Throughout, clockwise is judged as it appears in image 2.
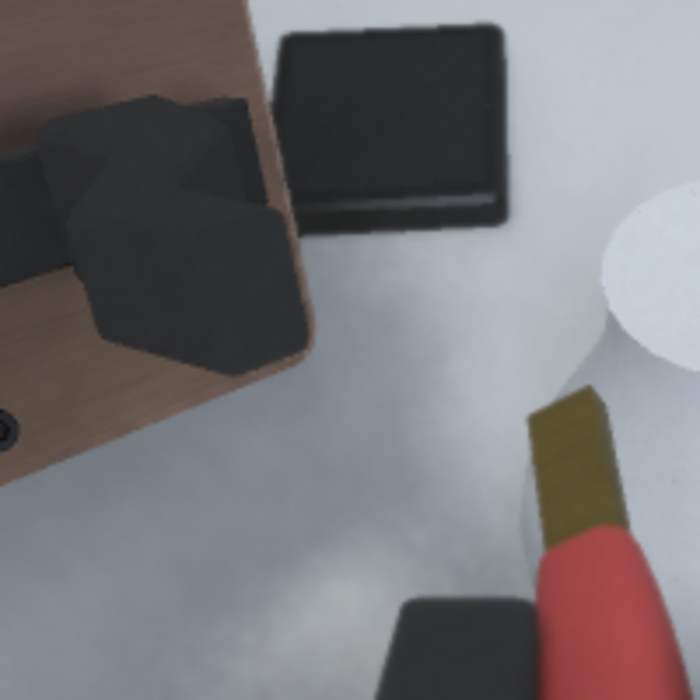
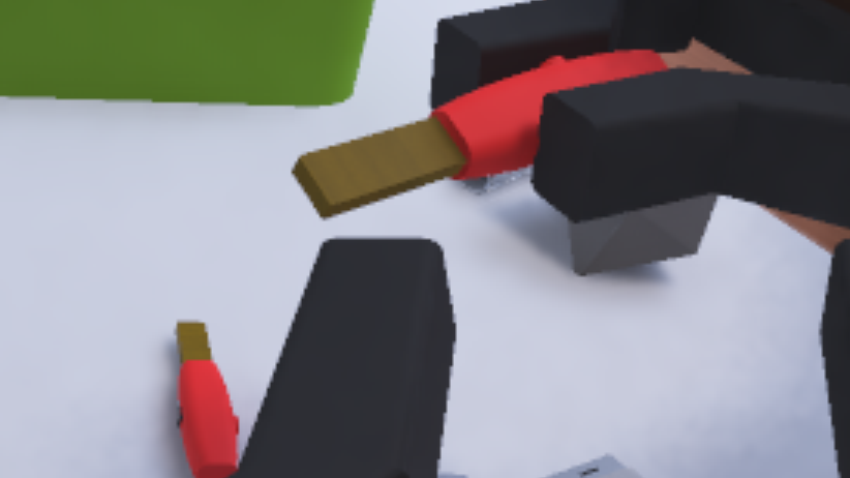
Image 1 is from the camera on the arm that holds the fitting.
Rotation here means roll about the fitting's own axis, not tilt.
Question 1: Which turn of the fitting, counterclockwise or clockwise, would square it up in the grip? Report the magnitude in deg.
counterclockwise, 28°

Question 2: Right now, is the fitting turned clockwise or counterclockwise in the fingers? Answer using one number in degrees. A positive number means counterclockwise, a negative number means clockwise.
-28
